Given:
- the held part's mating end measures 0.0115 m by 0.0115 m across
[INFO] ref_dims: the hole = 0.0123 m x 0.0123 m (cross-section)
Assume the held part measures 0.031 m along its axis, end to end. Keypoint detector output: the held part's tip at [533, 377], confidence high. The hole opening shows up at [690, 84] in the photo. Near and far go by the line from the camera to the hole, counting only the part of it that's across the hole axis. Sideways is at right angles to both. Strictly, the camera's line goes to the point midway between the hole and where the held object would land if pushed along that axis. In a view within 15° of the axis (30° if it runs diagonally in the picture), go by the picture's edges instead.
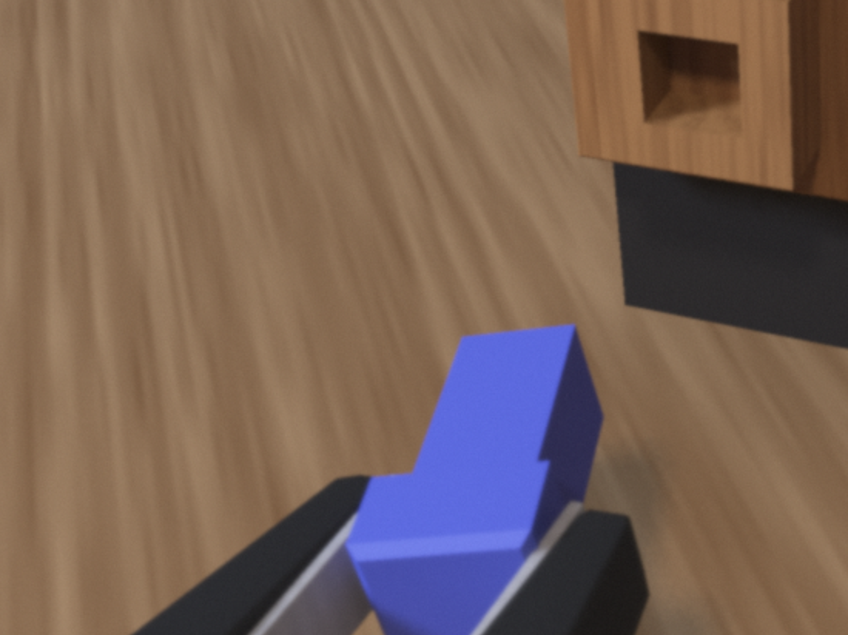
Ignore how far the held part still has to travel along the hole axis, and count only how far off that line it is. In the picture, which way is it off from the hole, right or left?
right
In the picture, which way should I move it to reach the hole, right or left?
left
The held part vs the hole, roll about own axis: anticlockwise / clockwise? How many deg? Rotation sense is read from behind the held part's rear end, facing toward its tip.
anticlockwise, 10 degrees
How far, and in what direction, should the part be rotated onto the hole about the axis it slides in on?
10 degrees clockwise
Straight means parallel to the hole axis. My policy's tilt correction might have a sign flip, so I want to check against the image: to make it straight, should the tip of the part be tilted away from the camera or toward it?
The tip should be tilted toward the camera.
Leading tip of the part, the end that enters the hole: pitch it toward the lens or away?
Toward the lens
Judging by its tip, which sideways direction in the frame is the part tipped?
Left
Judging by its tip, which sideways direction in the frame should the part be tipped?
Right
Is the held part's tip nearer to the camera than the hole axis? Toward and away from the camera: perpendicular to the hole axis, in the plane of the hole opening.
no
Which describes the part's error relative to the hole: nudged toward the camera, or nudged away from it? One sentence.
It's nudged away from the camera.
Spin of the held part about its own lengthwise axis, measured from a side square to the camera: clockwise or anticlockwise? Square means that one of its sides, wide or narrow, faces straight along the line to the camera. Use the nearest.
anticlockwise
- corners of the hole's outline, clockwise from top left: [637, 30], [738, 43], [742, 138], [644, 123]
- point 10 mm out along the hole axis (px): [656, 127]
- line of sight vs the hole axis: 36 degrees
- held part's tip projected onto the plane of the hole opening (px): [692, 160]
